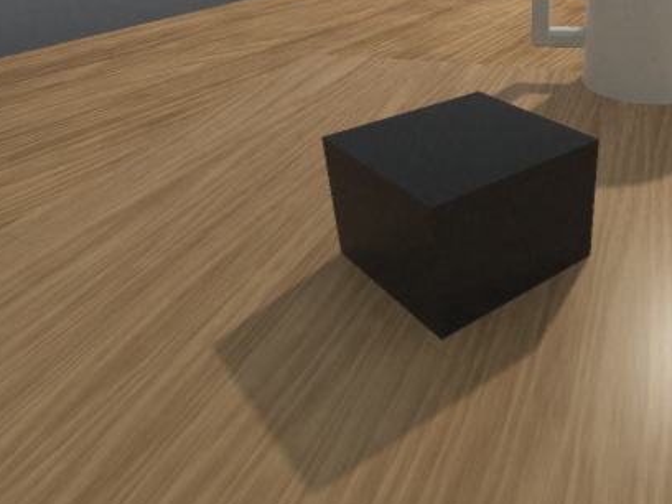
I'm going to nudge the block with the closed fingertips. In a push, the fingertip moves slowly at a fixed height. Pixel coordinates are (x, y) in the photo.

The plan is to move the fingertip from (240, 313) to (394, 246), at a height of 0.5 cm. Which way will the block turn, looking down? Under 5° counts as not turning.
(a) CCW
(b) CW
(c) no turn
b
